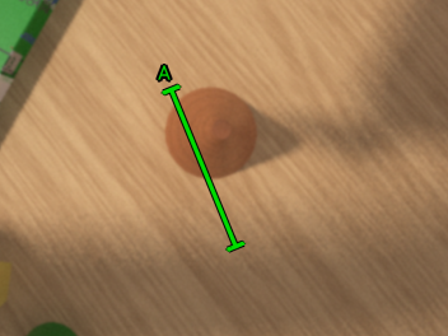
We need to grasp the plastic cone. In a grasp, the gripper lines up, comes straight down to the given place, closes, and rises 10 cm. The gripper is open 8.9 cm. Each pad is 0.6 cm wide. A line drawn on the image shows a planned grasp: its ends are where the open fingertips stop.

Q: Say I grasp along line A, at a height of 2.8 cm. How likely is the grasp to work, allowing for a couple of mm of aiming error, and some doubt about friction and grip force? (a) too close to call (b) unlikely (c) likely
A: b
